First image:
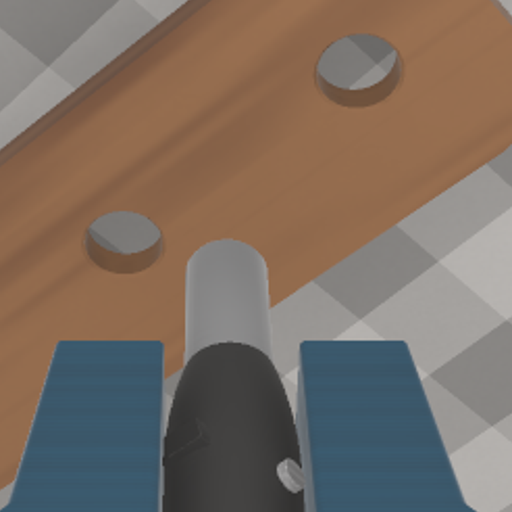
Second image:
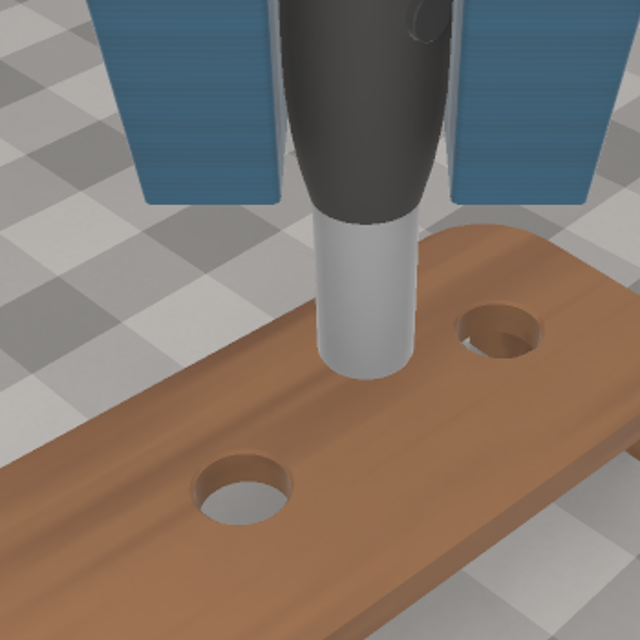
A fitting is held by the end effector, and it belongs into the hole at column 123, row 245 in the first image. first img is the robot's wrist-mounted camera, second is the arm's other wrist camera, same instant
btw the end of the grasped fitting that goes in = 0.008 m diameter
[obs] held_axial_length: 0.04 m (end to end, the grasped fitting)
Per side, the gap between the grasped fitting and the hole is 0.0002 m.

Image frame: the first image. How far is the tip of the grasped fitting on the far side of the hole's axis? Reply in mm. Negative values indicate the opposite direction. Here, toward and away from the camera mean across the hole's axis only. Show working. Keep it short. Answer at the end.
The first image: tip at [226, 270], hole at [123, 245]
The second image: tip at [365, 348], hole at [241, 485]
Let g be the gap along the axis, d the offset away from the first image's camera, and s the offset to the right in the first image
s ≈ 10.6 mm
In the first image it looks 1.7 mm out along the axis: 0.61 g + 0.79 d - 0.05 s = 1.7
In the second image it looks 10.2 mm out along the axis: 0.68 g - 0.72 d - 0.13 s = 10.2
Solving: g = 11.0 mm, d = -5.7 mm
So: -5.7
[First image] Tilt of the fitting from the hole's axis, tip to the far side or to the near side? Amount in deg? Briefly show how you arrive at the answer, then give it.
If it were straight, the fitting would be seen about 38° from end-on
It's seen about 38° from end-on
Its back end leans 38 - 38 = 0°
So: 0 degrees
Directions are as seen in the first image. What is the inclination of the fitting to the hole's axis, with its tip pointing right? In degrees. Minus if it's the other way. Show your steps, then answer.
Tip at [226, 270]
30 mm back along its center line: [233, 508]
If it were straight, that would be at [232, 508]
The difference has a component of 0.4 px right
At about 12.62 px/mm, that's 0.4 / 12.62 = 0.0 mm
Its back end leans asin(0.0 / 30) = 0° that way
So: 0
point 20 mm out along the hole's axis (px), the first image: [113, 374]
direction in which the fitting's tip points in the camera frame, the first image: [0.00, -0.51, 0.86]
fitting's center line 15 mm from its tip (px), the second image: [365, 193]
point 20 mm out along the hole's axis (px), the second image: [220, 303]
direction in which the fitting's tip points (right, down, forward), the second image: [0.00, 0.67, 0.74]
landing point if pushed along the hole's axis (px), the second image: [366, 442]
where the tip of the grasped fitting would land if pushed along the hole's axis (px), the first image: [224, 204]
